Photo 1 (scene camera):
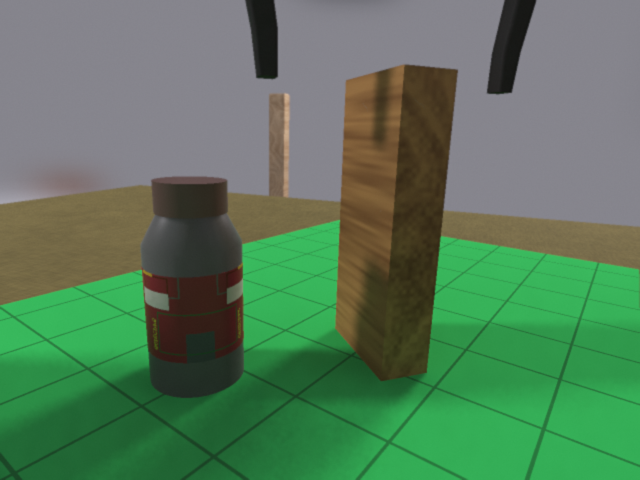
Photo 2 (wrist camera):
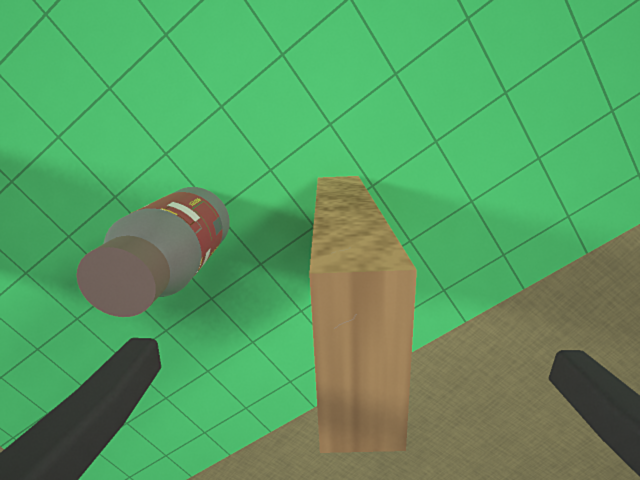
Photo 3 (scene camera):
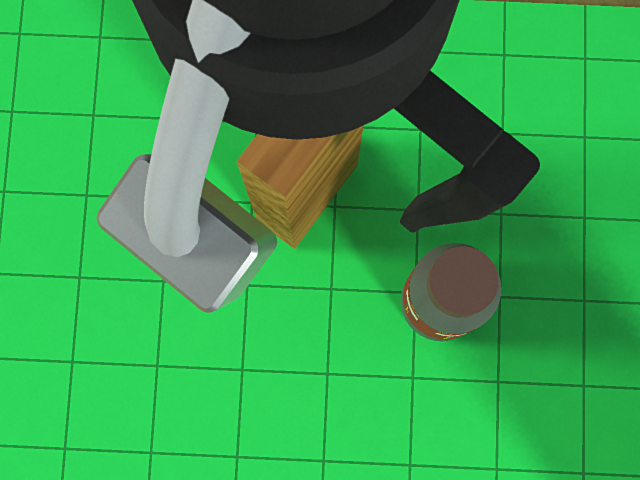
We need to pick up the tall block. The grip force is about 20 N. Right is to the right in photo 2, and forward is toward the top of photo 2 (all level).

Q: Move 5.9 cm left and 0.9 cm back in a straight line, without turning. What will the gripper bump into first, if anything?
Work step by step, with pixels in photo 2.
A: Path of the gripper's tip: (356, 360) to (125, 386)
Height above the table: 12.1 cm to 12.1 cm
After 3.7 cm, a finger hits the tall block at (404, 392).
Answer: The tall block
